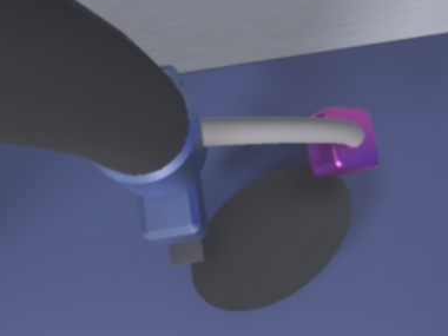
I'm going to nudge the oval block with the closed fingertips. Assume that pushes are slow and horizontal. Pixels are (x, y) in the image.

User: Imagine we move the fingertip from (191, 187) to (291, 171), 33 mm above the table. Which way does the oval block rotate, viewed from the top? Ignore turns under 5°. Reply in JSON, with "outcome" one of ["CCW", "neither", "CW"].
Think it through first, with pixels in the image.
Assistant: In the image, it goes mostly right.
The center of mass is at (271, 238).
The push's line passes above the center of mass.
Pushing right, above the center of mass, turns it clockwise.
Answer: {"outcome": "CW"}
